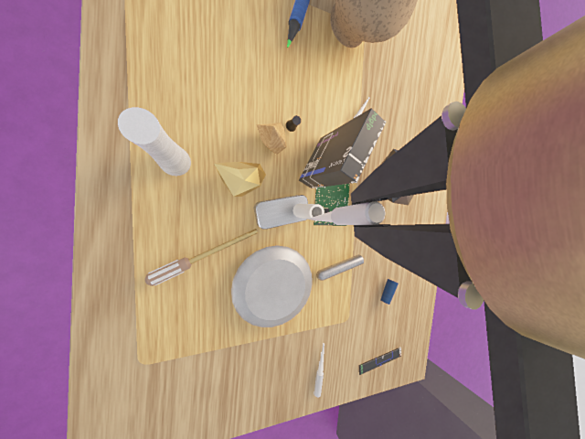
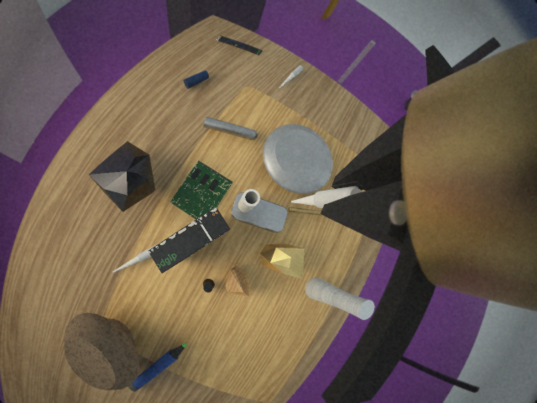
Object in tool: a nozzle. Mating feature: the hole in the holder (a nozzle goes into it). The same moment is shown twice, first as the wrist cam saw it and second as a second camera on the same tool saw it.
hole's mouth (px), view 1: [316, 212]
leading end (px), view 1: [311, 218]
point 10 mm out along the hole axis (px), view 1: [321, 213]
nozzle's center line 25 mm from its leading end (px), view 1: [323, 217]
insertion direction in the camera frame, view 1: [-0.36, -0.09, 0.93]
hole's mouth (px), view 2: [251, 197]
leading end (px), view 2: [292, 201]
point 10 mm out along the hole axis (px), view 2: [253, 195]
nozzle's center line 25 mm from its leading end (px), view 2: [305, 200]
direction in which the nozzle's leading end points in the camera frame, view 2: [-0.26, 0.03, 0.96]
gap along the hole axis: 44.0 mm
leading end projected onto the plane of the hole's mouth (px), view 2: [277, 209]
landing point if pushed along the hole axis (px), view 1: [291, 215]

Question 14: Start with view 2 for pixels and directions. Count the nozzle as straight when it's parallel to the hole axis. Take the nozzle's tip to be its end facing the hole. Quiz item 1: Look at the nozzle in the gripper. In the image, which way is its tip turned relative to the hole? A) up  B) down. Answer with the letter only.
A

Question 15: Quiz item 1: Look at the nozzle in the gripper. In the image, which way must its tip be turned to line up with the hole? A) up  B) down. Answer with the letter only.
B

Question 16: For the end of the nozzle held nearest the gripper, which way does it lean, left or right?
right

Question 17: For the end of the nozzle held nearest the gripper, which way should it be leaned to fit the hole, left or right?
left

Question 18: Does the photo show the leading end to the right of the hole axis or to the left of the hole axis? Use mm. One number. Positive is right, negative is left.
26.3

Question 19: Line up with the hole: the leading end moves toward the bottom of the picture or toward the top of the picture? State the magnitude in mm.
10.8 mm up

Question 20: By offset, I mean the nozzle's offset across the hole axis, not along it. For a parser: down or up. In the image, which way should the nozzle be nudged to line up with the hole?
up

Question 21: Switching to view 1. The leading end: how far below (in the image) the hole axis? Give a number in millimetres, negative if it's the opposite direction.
6.5

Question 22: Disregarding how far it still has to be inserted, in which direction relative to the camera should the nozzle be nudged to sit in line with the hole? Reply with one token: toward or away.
away

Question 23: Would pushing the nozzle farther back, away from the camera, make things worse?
No

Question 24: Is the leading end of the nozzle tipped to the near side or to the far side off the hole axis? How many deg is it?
6° to the far side

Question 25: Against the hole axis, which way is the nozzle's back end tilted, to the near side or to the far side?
near side
